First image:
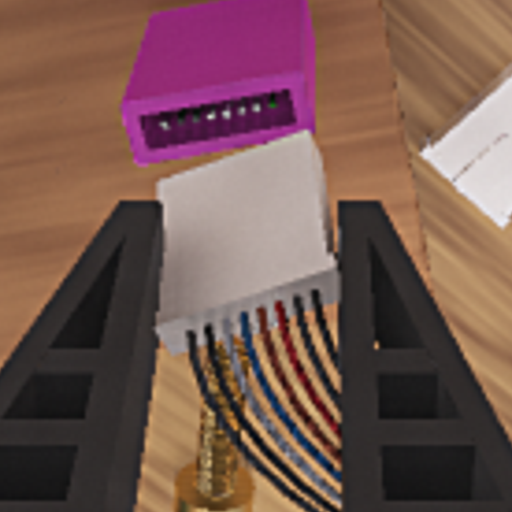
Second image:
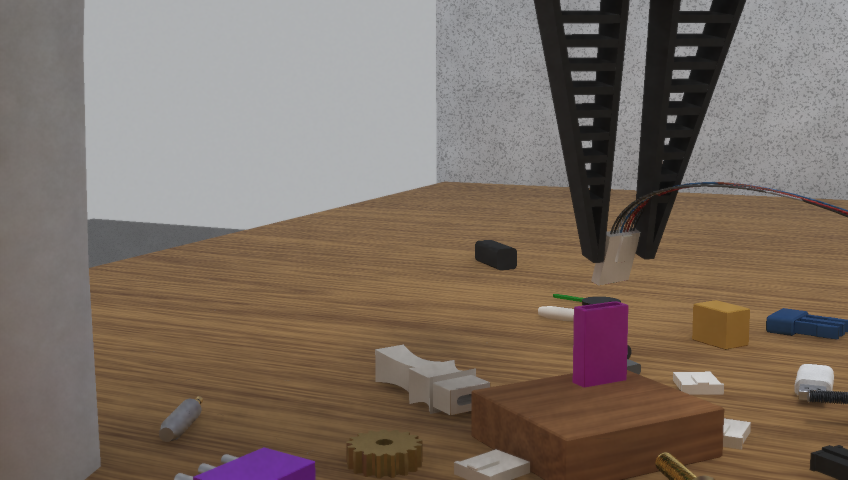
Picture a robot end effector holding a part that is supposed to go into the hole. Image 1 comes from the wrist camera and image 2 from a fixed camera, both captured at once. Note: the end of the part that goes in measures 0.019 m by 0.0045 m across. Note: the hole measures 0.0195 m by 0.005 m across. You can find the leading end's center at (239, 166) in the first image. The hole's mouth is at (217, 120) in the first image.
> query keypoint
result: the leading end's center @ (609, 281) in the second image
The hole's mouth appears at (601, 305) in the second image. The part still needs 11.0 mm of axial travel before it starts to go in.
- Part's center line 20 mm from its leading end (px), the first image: (250, 289)
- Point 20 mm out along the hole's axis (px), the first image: (206, 192)
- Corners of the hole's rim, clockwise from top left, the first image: (137, 116), (289, 88), (297, 124), (147, 151)
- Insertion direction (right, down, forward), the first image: [-0.01, -0.41, 0.91]
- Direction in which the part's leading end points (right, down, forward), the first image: [-0.10, -0.63, 0.77]
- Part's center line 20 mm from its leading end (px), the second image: (620, 239)
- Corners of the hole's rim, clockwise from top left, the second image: (579, 307), (615, 302), (622, 304), (586, 309)
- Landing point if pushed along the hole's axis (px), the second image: (609, 305)
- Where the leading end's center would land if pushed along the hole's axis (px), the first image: (243, 128)
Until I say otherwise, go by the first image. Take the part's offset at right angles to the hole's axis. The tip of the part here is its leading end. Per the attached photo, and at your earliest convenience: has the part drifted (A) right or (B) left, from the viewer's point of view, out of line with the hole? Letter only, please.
A
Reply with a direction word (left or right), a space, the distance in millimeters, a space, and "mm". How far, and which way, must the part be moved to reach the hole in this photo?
left 3.4 mm
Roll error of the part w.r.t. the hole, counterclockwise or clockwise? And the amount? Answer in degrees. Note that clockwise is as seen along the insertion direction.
Counterclockwise, 9.7°
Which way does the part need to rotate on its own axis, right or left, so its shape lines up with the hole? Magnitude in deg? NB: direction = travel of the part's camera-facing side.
Right, 9.7°
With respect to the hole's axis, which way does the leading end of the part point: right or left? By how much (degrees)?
Left, 7.9°
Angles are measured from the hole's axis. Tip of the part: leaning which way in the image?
Left
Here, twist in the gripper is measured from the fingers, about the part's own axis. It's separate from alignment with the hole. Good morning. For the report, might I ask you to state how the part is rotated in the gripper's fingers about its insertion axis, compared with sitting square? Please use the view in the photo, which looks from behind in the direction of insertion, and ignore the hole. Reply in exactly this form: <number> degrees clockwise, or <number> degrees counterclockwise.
19.8 degrees counterclockwise
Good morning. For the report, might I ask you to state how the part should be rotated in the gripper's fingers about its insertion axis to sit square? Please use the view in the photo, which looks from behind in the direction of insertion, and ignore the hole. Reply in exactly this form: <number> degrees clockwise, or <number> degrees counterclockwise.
19.8 degrees clockwise
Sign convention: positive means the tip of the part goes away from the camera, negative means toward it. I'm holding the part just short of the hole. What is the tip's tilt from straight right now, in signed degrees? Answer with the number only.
-14.3
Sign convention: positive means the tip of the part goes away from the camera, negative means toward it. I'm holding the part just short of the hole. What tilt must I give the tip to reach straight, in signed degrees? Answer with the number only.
14.3
